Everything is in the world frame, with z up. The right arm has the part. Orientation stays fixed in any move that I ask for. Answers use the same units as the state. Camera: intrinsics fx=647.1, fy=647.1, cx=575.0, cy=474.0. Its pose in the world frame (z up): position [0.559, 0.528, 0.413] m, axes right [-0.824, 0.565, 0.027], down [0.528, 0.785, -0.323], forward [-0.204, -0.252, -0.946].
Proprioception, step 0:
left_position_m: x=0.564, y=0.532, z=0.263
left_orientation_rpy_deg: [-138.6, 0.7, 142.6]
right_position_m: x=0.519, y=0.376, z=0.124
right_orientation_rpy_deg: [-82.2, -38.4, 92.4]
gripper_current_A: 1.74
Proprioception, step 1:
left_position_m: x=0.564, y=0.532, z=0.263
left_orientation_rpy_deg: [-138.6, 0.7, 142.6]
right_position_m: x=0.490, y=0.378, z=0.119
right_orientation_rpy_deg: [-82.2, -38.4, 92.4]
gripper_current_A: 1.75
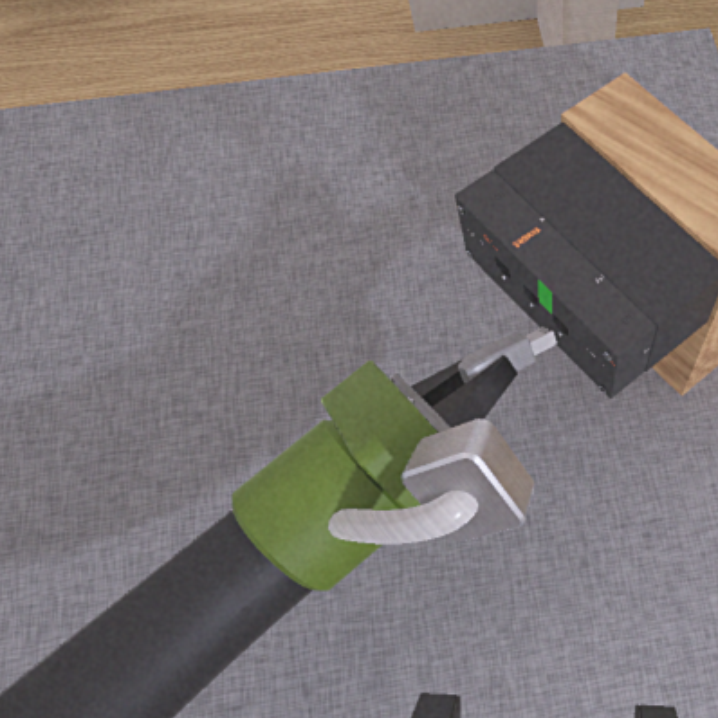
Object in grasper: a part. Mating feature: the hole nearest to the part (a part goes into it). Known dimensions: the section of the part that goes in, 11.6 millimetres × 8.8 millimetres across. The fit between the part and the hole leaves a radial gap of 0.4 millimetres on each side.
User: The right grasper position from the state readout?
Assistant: x=0.490, y=0.378, z=0.119
